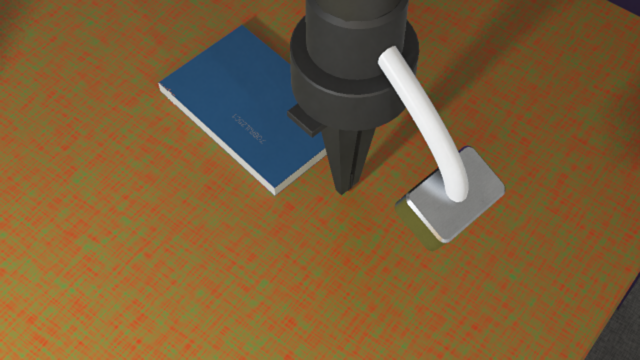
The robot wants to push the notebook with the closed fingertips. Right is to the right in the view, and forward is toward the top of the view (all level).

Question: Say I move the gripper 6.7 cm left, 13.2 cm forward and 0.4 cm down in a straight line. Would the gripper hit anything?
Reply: Yes
